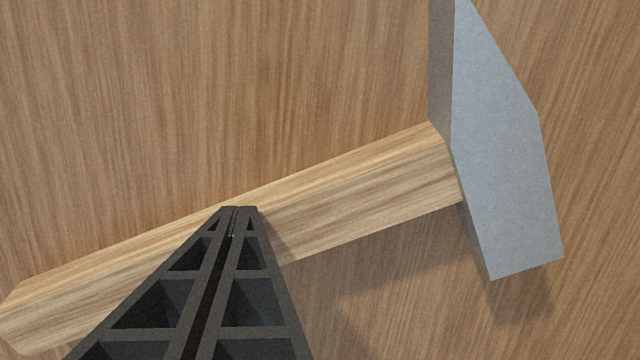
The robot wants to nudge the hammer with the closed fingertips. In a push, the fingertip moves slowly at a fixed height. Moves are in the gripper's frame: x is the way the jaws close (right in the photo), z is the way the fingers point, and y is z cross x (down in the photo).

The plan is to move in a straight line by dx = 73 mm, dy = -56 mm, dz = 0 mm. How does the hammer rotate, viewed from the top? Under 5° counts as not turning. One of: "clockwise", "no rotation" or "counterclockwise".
clockwise

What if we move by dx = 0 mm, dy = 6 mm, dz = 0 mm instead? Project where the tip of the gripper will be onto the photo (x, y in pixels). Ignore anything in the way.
(242, 243)

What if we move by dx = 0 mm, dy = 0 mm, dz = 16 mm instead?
(247, 201)
